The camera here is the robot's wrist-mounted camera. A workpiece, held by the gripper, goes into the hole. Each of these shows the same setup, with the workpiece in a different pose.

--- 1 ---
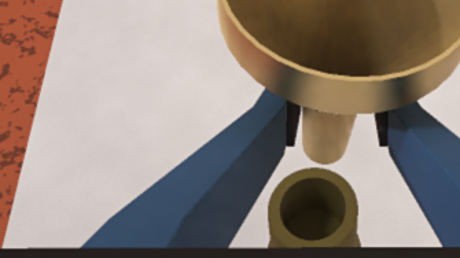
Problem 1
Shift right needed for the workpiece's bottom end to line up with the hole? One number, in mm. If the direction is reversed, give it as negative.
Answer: -3.4
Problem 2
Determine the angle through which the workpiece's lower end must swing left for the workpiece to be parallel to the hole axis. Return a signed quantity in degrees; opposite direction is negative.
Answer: -5
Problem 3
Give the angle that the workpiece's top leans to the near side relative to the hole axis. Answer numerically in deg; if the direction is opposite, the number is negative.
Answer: 5
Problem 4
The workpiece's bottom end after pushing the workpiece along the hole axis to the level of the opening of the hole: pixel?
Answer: (325, 206)

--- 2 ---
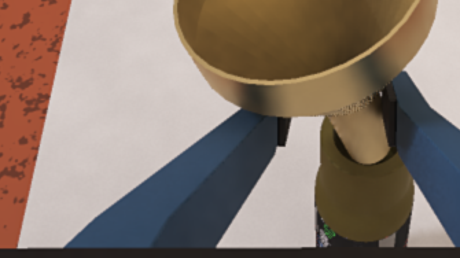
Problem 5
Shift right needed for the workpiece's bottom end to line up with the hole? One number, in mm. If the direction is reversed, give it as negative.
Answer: -0.5
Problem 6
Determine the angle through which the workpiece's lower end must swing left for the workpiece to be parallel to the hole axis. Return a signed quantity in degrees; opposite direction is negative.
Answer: 14
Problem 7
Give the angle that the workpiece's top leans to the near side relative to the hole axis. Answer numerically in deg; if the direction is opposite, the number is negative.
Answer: 4
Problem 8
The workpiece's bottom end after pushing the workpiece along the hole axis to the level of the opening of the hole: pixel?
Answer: (368, 154)

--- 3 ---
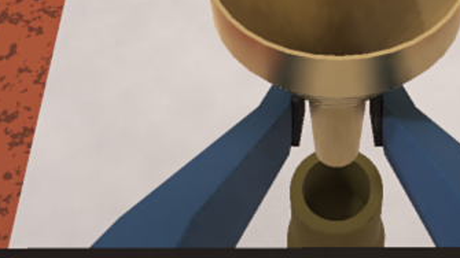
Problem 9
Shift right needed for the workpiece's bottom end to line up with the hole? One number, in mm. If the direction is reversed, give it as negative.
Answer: 0.0
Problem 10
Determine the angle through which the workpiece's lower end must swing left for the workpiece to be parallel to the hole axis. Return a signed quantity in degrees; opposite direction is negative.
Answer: 0
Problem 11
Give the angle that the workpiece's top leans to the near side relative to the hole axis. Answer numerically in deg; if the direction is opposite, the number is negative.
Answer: 0
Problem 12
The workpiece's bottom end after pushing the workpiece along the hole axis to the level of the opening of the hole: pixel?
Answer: (336, 187)

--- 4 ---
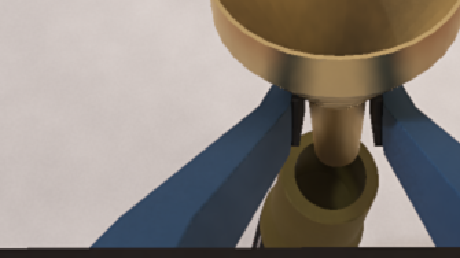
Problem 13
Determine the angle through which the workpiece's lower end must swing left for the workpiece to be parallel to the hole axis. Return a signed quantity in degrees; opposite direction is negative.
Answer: 11
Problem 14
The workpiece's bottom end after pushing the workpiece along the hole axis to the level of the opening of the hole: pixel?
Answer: (332, 157)

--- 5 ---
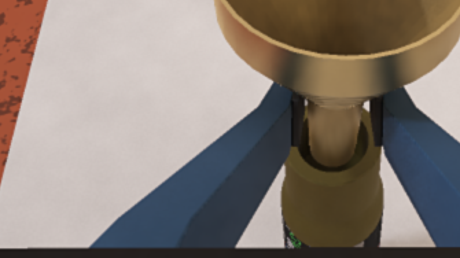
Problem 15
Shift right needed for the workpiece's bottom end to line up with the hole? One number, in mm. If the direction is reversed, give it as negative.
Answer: 0.0
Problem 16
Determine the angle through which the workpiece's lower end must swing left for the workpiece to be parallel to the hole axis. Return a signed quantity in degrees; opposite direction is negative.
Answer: -2
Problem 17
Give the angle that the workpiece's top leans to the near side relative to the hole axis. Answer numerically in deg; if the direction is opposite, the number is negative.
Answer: 0
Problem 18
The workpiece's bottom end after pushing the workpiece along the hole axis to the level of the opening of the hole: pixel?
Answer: (332, 148)
